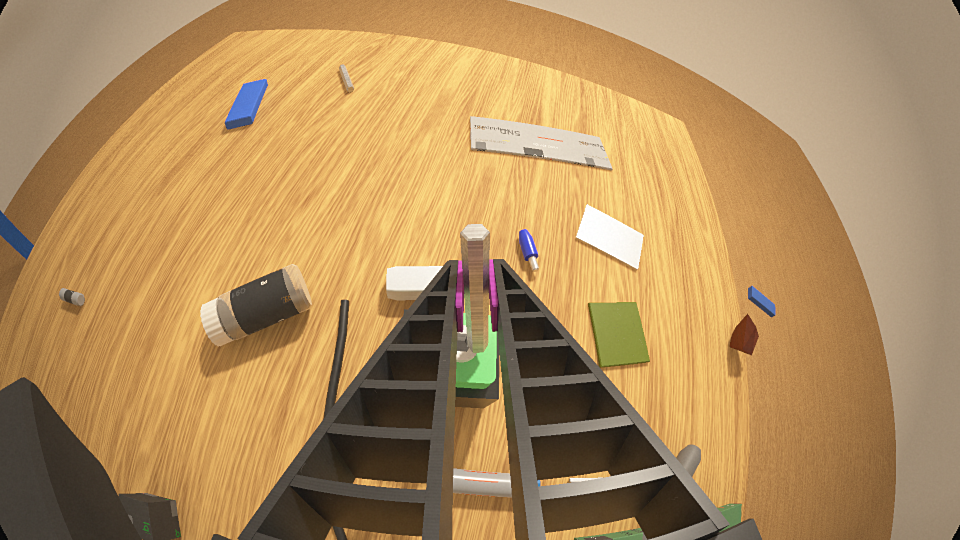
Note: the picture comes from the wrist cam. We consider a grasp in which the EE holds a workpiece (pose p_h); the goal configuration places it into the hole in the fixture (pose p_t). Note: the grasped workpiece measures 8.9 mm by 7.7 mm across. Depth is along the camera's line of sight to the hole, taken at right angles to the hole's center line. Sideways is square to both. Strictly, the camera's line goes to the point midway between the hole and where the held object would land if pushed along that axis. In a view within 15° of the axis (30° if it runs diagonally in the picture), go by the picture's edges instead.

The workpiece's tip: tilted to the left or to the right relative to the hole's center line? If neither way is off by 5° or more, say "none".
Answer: Right

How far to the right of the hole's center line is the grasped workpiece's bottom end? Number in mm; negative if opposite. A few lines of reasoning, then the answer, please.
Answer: Tip at (477, 345), hole at (461, 342)
Gap along the axis ≈ 2.2 mm
Pushed straight in, it lands at (477, 347)
Its miss has a component of 16.0 px to the right
Scale that way ≈ 2.27 px/mm
Offset = 16.0 / 2.27 = 7.0 mm
So: +7.0

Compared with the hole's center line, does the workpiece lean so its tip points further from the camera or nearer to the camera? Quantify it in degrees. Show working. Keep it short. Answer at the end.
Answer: Tip at (477, 345)
50 mm back along its center line: (475, 262)
If it were straight, that would be at (504, 298)
The difference has a component of 23.4 px further from the camera
At about 2.78 px/mm, that's 23.4 / 2.78 = 8.4 mm
Its upper end leans asin(8.4 / 50) = 10° that way, so its tip points nearer to the camera
So: 10° nearer

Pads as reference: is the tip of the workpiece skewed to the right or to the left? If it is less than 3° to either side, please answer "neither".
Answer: neither
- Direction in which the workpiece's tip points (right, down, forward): [0.01, 0.70, 0.71]
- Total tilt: 18°
